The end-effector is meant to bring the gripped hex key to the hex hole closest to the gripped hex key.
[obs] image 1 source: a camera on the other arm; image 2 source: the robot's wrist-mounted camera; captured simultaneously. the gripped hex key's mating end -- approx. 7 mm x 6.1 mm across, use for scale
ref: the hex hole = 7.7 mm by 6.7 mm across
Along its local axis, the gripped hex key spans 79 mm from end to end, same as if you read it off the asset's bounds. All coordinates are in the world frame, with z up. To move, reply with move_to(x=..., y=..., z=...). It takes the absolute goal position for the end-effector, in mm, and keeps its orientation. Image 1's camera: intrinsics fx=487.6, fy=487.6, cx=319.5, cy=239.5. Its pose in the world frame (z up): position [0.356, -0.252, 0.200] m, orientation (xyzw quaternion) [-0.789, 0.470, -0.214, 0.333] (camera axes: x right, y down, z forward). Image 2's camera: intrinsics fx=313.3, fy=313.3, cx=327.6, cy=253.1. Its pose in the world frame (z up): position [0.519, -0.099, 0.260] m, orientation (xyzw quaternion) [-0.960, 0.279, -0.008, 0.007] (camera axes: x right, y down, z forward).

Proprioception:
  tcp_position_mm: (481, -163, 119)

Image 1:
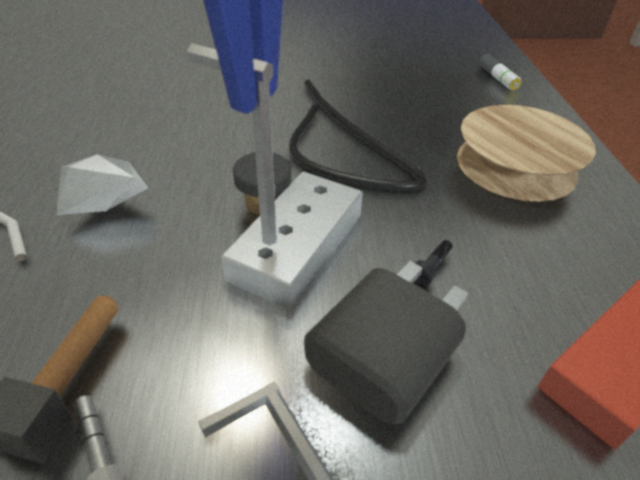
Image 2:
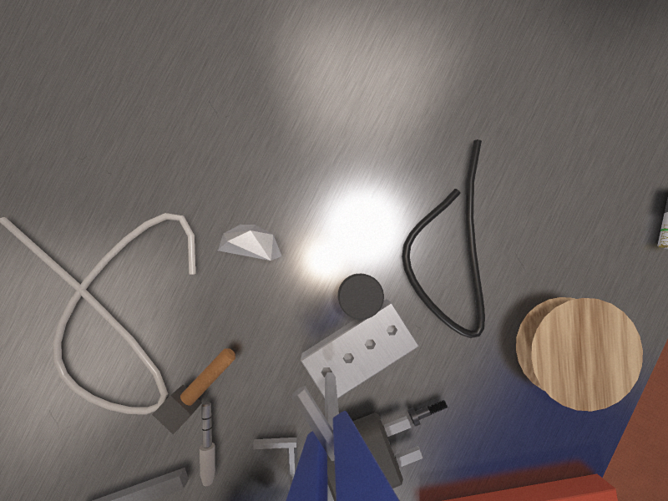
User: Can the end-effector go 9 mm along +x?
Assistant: move_to(x=490, y=-163, z=119)
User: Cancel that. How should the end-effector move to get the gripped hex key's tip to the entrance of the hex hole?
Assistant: move_to(x=479, y=-161, z=112)
